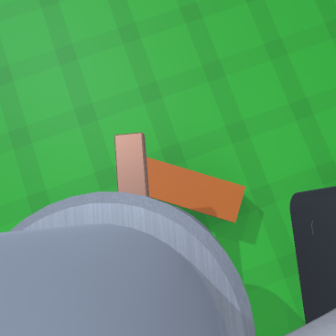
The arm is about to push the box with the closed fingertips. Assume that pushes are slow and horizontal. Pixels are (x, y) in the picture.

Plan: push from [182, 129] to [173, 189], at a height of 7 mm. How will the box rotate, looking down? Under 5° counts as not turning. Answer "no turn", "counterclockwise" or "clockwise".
counterclockwise
